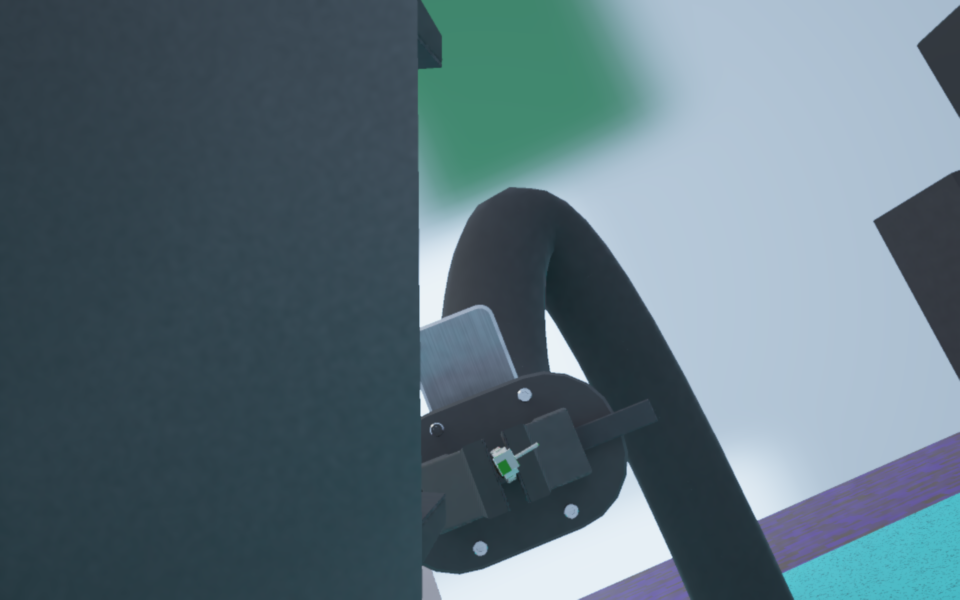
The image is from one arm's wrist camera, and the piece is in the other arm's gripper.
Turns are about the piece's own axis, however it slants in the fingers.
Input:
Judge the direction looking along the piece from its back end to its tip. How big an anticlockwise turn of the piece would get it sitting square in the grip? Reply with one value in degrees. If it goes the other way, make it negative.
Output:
8.9
